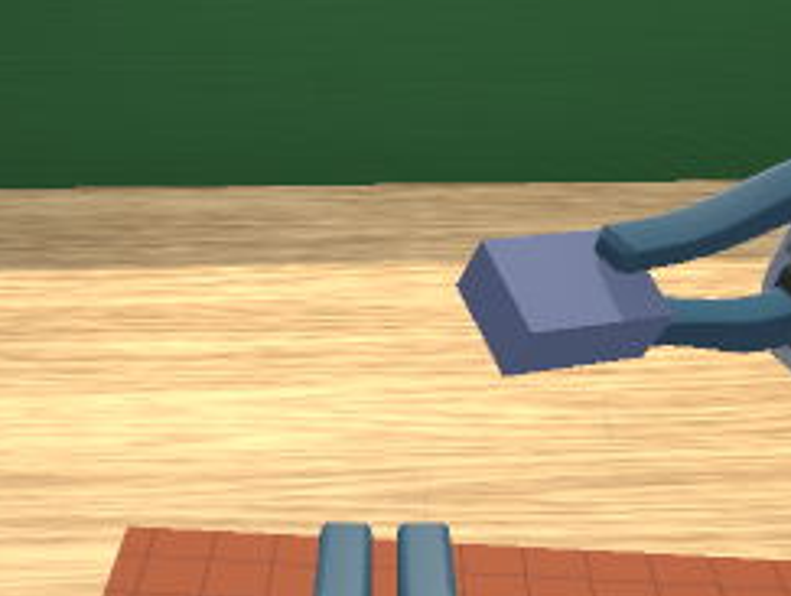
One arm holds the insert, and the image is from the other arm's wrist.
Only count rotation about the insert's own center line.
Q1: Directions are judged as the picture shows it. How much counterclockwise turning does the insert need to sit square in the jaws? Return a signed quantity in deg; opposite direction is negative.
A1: 13.3
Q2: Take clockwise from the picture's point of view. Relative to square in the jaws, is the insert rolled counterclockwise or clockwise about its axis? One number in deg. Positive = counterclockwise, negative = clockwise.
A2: -13.3
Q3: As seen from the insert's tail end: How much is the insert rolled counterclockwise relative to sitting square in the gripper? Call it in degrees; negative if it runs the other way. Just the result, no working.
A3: 13.3
